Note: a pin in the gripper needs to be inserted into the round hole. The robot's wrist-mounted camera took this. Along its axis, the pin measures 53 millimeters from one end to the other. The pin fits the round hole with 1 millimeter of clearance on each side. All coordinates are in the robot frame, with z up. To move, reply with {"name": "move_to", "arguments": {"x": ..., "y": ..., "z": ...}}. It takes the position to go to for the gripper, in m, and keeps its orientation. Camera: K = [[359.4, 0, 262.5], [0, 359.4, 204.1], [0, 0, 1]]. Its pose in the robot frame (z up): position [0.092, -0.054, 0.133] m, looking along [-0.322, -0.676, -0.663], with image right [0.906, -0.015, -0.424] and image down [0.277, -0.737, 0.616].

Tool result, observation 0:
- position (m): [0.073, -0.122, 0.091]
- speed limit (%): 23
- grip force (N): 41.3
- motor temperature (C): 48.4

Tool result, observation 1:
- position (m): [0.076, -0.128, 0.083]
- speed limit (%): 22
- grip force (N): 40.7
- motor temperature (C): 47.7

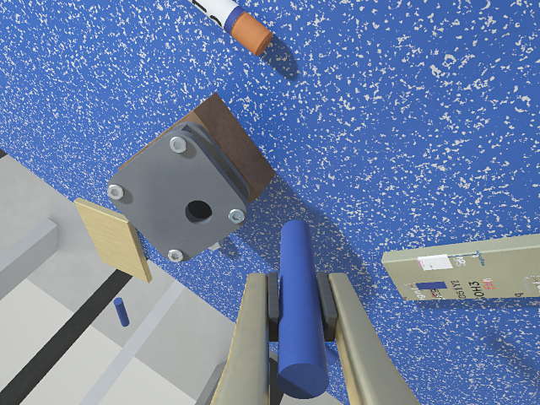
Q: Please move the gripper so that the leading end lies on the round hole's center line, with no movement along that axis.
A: {"name": "move_to", "arguments": {"x": 0.043, "y": -0.137, "z": 0.101}}

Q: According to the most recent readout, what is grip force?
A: 40.7 N

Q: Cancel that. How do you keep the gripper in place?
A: {"name": "move_to", "arguments": {"x": 0.076, "y": -0.128, "z": 0.083}}

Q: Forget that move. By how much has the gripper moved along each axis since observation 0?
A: [0.003, -0.006, -0.008]
